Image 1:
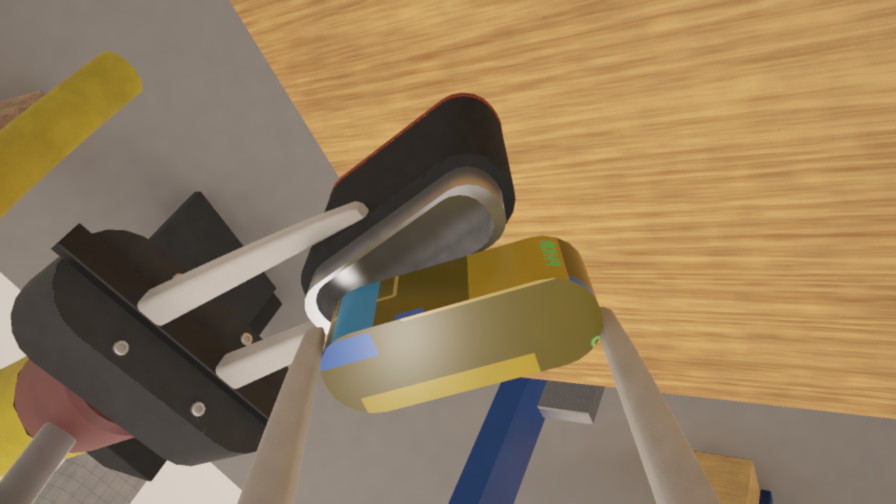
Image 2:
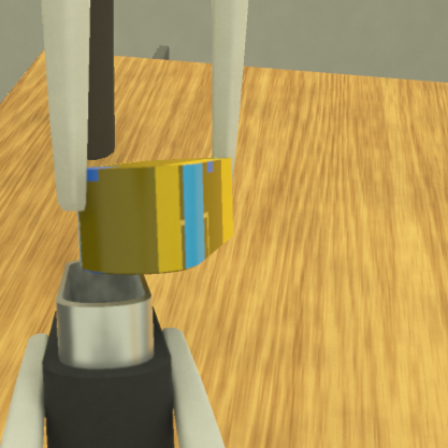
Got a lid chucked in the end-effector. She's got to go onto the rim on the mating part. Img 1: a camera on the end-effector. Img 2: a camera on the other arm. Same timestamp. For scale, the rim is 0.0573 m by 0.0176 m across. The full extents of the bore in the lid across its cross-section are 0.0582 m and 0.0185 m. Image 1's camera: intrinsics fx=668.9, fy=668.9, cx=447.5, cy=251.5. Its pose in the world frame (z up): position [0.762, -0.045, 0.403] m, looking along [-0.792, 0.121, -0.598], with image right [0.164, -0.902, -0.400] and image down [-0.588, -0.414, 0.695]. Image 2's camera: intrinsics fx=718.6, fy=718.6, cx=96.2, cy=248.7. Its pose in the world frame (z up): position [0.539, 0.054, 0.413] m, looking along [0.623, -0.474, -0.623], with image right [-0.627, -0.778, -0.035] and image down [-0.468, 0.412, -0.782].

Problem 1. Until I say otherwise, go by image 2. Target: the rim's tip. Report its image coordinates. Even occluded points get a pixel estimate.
(102, 277)
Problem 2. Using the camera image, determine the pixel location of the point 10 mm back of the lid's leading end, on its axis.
(164, 204)
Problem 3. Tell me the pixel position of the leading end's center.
(165, 249)
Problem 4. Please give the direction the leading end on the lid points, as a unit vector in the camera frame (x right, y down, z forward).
[0.05, 0.99, 0.14]
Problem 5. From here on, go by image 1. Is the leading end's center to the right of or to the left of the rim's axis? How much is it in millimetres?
13.9 mm right
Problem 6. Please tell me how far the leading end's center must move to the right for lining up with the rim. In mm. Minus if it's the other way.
-13.9
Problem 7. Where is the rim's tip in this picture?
(401, 265)
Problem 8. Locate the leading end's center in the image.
(457, 301)
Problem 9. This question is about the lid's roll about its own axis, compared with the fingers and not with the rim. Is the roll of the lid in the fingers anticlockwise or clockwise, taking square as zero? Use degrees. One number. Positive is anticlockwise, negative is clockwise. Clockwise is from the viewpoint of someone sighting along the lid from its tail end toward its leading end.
15
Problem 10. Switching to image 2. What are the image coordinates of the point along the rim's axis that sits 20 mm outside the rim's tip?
(98, 183)
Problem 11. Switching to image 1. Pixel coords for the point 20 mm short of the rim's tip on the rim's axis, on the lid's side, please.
(396, 312)
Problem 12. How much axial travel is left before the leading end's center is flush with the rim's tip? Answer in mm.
4.5 mm
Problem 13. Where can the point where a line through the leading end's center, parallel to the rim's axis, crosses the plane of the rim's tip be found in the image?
(457, 291)
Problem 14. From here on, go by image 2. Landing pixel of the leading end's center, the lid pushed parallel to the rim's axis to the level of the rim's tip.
(166, 269)
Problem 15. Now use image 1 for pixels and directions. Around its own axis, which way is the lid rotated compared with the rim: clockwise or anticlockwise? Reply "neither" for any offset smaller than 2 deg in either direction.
clockwise
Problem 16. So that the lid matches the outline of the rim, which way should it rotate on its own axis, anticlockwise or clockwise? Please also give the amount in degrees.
19 deg anticlockwise
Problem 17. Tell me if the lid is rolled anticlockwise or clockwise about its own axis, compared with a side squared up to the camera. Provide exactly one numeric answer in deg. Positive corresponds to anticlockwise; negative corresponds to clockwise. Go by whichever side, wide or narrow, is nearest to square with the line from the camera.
17
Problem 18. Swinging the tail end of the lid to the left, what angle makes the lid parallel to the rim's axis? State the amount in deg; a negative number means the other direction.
0
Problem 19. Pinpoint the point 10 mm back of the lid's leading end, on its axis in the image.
(458, 325)
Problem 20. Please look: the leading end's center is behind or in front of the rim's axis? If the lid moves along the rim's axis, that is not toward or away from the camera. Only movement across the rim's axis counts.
behind
